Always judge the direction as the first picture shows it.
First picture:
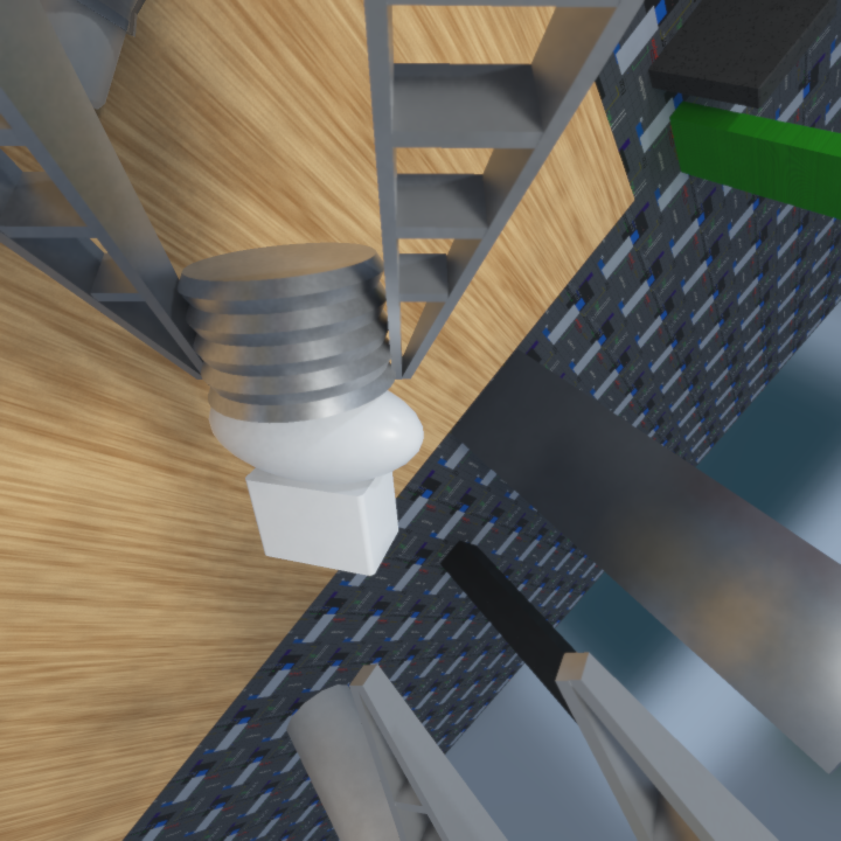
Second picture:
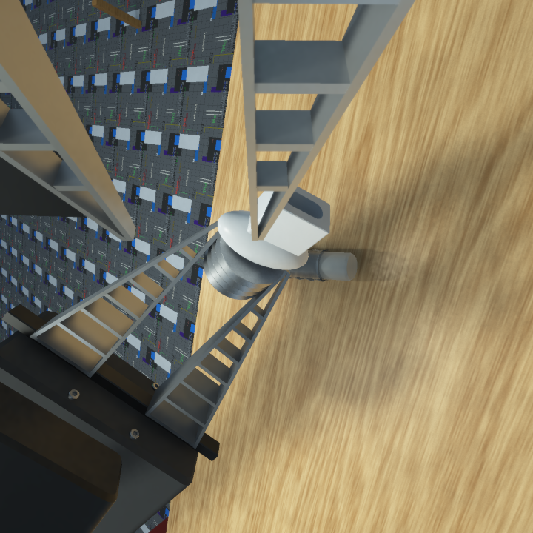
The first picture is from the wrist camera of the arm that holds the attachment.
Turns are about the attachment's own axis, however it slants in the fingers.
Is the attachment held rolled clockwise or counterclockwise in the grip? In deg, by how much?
Clockwise, 19.1°

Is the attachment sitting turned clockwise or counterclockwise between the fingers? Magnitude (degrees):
Clockwise, 19.1°
